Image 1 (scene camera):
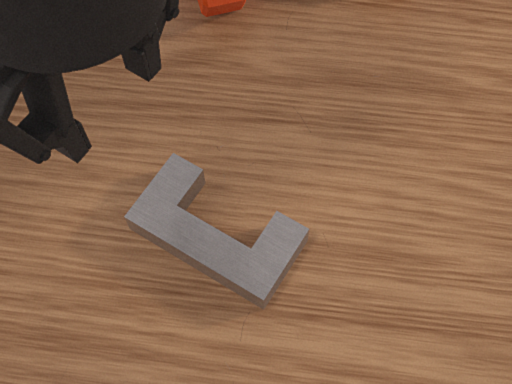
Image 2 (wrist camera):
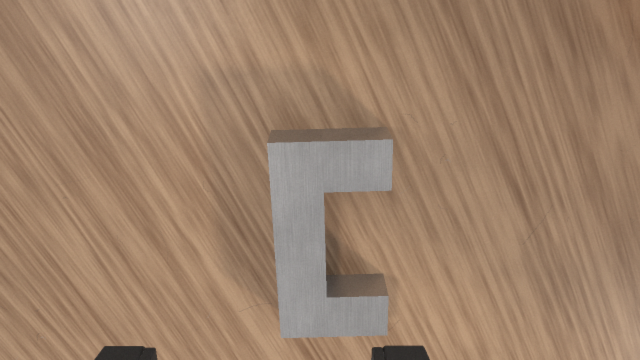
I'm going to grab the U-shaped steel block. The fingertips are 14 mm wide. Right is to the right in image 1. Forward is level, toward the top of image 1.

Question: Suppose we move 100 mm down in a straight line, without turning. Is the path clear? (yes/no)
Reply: yes
